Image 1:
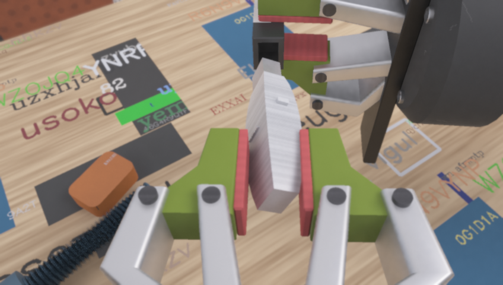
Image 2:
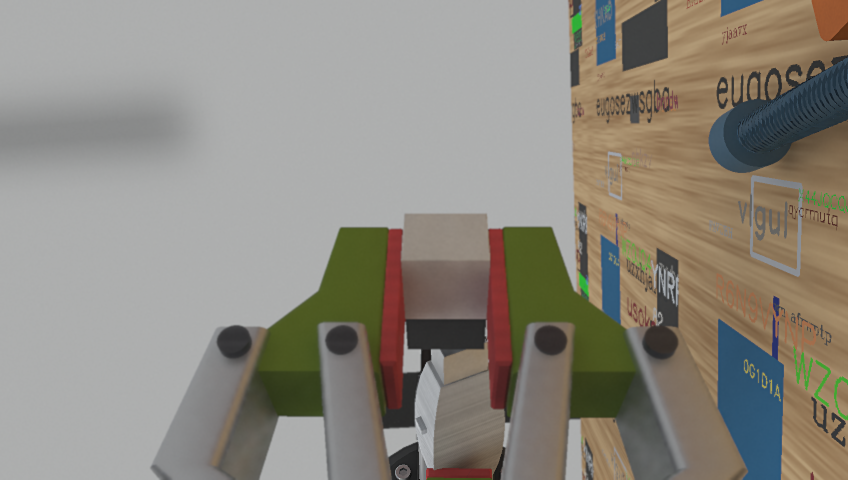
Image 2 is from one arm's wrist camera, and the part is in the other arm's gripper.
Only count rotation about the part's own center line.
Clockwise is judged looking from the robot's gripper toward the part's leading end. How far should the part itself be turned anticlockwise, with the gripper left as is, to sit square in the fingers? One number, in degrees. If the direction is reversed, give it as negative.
23.5
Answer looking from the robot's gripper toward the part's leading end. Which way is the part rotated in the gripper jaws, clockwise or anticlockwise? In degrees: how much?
23.5 degrees clockwise
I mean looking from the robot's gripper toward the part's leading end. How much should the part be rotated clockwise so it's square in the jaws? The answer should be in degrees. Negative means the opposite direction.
-23.5
